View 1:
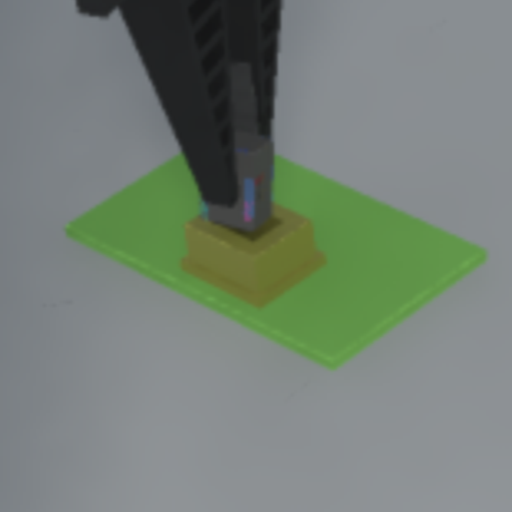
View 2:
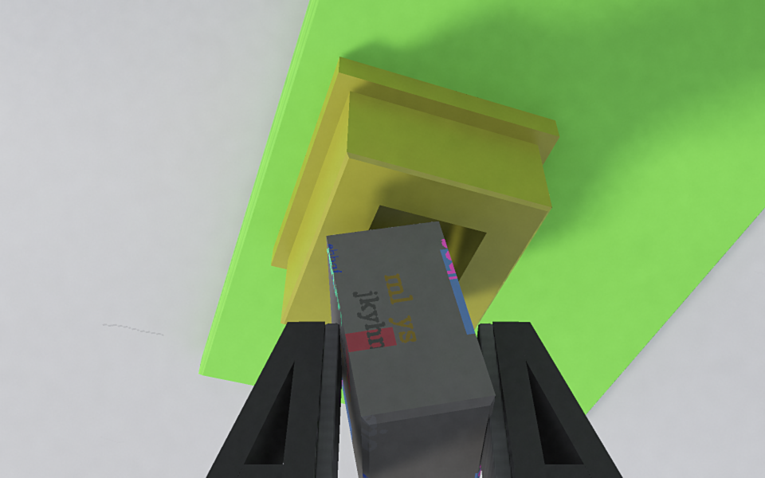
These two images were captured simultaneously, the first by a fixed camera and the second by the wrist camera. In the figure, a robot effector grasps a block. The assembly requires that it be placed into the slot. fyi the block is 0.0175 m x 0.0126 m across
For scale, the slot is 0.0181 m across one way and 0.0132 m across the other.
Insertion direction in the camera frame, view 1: [0.07, 0.66, 0.75]
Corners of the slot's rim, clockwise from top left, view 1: (210, 221), (241, 200), (285, 221), (253, 242)
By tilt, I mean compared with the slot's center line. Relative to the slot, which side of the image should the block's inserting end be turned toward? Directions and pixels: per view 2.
Right
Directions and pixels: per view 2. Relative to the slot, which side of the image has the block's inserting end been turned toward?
Left
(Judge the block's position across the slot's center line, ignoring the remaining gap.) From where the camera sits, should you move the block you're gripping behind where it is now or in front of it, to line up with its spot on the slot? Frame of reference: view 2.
Behind
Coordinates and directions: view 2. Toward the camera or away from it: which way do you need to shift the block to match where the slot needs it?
Away
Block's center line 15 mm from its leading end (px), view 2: (407, 382)
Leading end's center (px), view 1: (236, 218)
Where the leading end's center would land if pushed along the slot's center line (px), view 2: (381, 260)
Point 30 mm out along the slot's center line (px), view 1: (235, 130)
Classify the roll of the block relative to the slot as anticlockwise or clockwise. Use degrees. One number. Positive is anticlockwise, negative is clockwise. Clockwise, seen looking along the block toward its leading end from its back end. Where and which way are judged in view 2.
18.8
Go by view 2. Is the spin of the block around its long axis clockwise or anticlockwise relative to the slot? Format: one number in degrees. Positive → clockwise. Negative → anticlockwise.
-18.8
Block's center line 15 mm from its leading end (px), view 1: (237, 169)
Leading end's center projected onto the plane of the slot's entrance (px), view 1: (237, 226)
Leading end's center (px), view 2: (381, 276)
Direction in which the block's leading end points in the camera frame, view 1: [-0.07, 0.76, 0.65]
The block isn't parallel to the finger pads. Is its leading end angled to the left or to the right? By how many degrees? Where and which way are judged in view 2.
10.6° left
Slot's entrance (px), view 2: (407, 271)
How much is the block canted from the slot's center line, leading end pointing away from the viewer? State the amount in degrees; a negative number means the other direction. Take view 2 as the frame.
-4.0
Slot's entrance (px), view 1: (247, 221)
